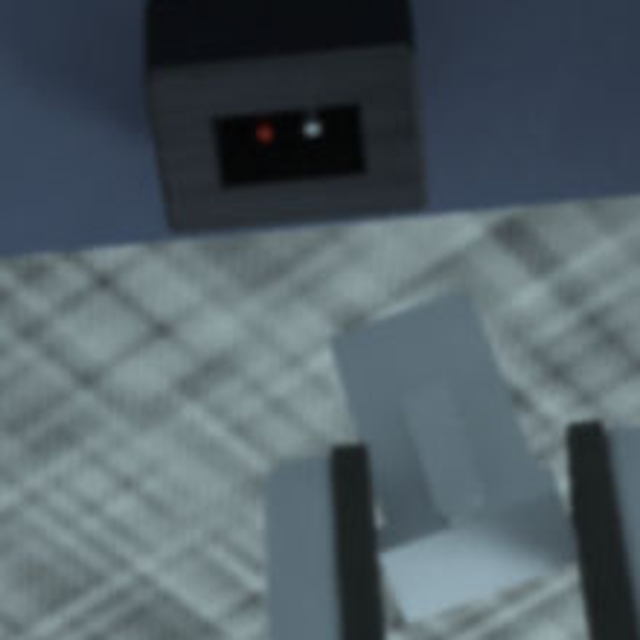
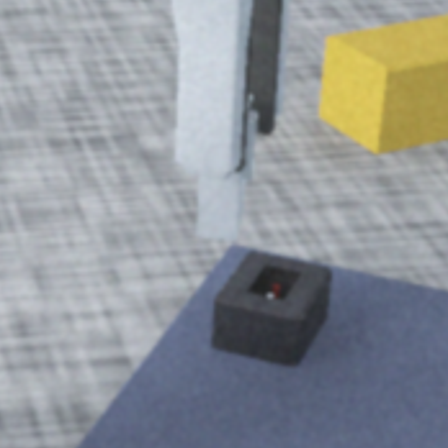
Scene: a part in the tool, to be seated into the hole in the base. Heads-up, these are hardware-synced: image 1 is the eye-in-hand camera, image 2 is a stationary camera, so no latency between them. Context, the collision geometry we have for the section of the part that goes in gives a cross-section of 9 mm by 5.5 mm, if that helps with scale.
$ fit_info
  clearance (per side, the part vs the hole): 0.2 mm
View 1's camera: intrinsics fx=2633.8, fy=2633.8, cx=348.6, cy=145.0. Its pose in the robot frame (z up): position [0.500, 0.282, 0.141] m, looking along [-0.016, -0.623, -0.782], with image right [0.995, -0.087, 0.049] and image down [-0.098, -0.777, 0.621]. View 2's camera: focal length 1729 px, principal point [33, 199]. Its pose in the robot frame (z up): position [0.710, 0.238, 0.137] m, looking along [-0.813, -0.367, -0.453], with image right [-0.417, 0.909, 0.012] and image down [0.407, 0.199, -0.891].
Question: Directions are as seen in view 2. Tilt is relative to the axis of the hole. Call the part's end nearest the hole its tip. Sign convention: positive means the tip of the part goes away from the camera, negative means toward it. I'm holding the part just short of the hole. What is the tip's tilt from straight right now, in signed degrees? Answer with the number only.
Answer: 9
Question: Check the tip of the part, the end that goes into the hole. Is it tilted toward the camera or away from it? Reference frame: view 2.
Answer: Away from it
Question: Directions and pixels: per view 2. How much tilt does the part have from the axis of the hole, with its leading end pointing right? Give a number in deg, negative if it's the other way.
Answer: 1
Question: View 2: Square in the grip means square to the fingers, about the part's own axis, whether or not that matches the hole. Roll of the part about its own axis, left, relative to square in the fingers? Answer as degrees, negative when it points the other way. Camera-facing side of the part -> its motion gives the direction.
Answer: -12
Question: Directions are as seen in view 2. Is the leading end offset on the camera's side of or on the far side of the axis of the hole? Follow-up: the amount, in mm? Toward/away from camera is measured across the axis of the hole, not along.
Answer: 4 mm to the camera's side
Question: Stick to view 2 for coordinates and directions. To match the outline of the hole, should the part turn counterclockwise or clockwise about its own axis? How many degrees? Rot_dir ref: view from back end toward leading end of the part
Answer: 12 deg clockwise
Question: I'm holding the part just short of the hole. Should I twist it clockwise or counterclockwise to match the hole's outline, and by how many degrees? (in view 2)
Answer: Clockwise, 12 degrees.
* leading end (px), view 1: [409, 340]
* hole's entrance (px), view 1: [289, 146]
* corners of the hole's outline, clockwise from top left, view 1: [209, 117], [359, 102], [367, 174], [220, 189]
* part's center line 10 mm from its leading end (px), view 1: [446, 451]
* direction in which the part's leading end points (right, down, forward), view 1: [-0.20, -0.58, 0.79]
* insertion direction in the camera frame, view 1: [-0.05, -0.62, 0.78]
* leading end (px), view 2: [220, 222]
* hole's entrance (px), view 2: [274, 282]
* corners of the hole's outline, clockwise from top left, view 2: [265, 264], [302, 272], [284, 300], [245, 292]
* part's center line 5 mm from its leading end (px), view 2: [222, 193]
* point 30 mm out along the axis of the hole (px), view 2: [290, 95]
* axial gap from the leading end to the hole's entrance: 11 mm
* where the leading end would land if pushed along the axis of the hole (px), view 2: [216, 291]
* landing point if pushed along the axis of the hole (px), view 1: [397, 219]
